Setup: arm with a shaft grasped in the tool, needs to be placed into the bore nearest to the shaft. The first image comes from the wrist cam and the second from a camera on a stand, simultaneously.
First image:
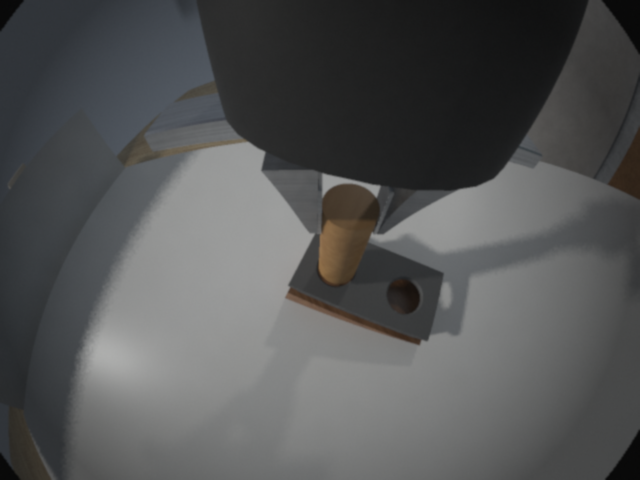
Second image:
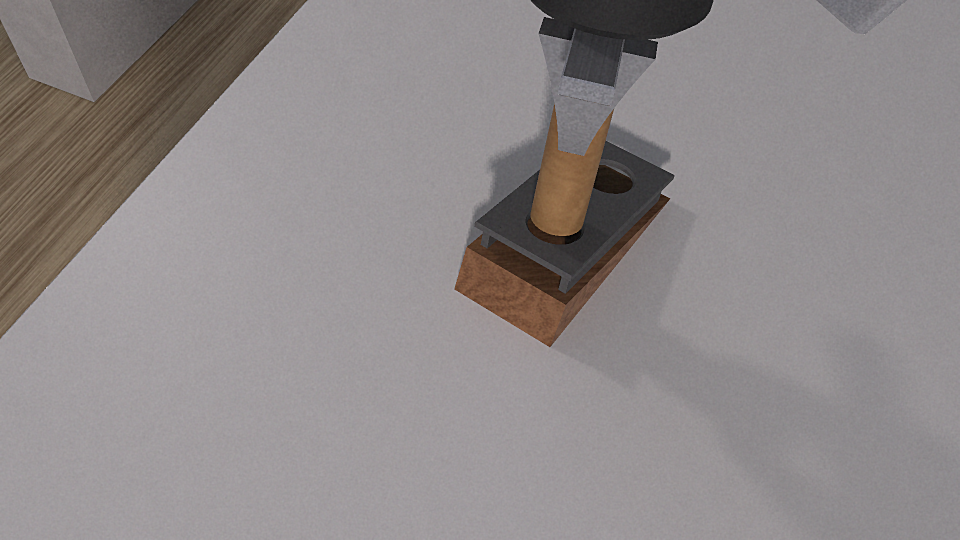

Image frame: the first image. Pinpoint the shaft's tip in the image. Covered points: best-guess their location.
(337, 266)
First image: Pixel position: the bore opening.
(336, 268)
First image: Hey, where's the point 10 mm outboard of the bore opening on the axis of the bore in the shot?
(338, 260)
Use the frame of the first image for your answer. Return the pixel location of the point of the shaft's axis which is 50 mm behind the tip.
(350, 207)
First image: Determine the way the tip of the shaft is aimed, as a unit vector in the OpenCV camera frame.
[0.01, 0.48, 0.88]
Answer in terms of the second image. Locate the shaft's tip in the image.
(556, 217)
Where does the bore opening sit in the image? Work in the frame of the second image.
(555, 224)
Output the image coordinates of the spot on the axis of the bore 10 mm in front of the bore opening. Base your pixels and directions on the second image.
(560, 203)
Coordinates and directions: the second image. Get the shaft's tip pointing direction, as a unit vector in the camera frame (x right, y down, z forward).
[-0.12, 0.72, 0.68]
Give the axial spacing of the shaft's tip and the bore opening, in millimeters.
3.1 mm
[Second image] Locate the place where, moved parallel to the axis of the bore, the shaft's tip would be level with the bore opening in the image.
(555, 224)
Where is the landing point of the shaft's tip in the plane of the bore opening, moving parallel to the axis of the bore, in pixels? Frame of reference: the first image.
(337, 268)
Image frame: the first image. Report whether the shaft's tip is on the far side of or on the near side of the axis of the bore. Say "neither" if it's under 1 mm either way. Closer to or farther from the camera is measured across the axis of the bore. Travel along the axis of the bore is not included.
neither
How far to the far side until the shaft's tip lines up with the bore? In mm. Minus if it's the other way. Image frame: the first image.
0.1
